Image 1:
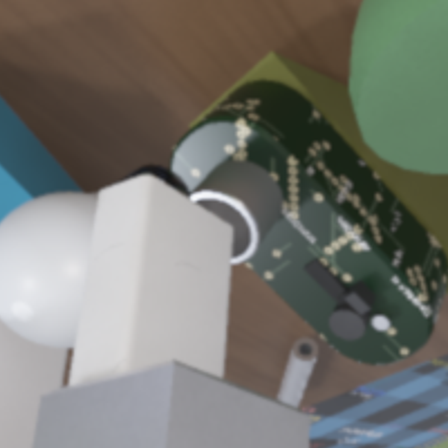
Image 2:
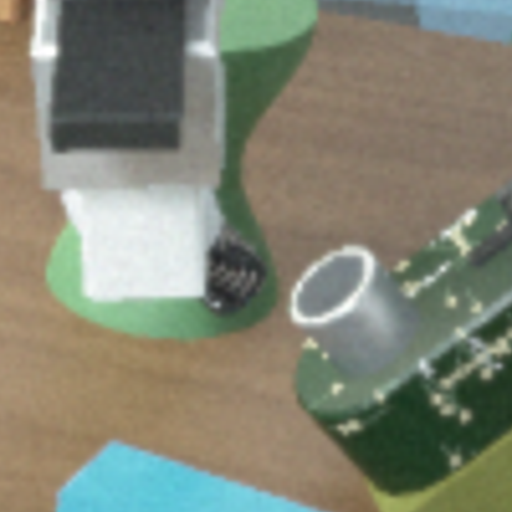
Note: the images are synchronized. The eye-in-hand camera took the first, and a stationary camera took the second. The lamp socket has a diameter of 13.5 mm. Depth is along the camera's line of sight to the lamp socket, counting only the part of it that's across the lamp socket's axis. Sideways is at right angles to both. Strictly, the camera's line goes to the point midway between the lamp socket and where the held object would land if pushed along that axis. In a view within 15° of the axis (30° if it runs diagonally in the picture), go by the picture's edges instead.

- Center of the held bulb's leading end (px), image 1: [161, 194]
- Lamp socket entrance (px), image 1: [217, 229]
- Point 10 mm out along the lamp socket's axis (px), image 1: [193, 258]
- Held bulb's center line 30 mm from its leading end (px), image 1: [54, 285]
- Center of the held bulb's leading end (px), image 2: [240, 288]
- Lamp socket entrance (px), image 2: [330, 285]
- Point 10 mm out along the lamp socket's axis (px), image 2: [294, 244]
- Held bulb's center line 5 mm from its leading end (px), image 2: [220, 268]
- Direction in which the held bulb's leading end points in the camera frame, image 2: [0.65, 0.60, 0.45]
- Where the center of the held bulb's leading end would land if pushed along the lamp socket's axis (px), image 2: [267, 319]
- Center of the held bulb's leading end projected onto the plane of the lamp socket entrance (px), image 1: [181, 174]
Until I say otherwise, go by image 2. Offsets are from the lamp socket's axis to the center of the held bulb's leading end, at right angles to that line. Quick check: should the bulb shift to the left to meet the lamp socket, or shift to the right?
It should shift to the right.
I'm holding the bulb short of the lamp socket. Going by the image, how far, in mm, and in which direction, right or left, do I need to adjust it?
10.9 mm, right
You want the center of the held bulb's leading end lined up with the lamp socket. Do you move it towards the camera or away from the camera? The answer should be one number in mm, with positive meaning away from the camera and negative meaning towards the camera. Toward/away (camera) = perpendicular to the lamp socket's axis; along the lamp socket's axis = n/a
-4.9
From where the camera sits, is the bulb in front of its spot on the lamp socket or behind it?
behind
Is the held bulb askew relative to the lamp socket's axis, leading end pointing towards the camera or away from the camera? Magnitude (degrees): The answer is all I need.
Towards, 2°
